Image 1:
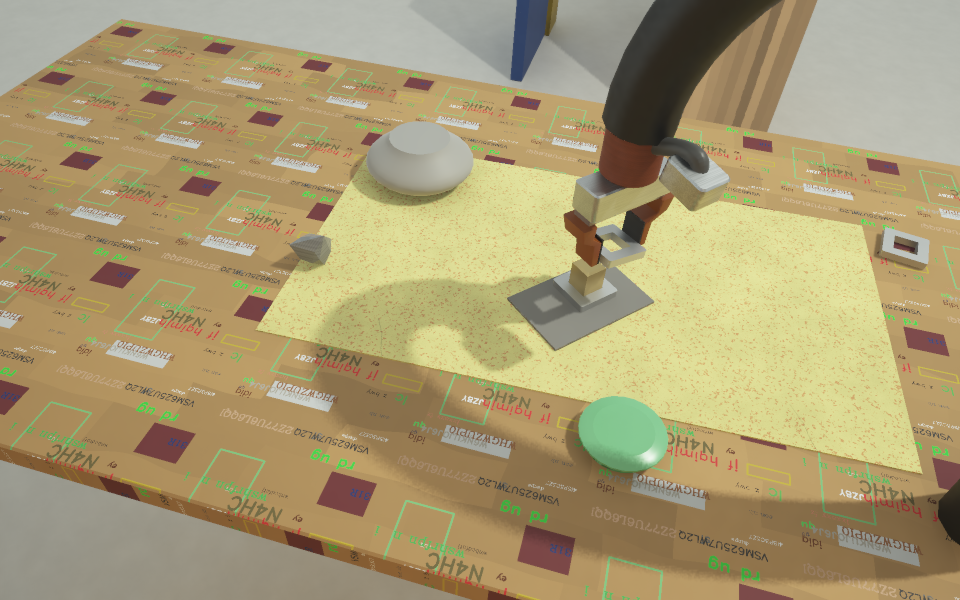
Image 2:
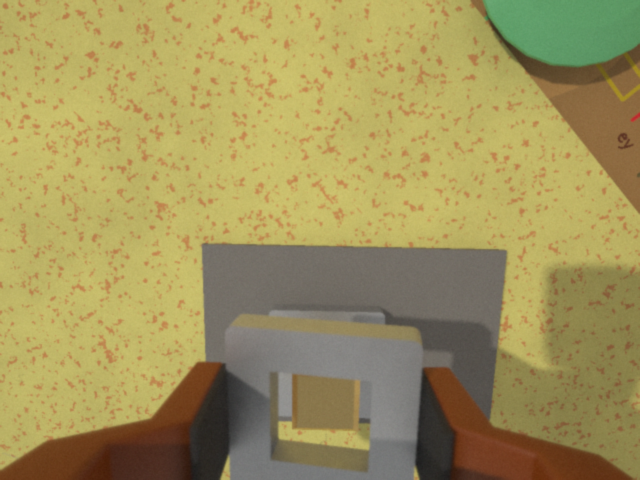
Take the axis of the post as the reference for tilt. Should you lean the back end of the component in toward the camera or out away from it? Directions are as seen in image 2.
toward
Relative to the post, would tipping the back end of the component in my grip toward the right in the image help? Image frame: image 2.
Yes
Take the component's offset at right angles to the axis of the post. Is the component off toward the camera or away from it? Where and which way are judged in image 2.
toward
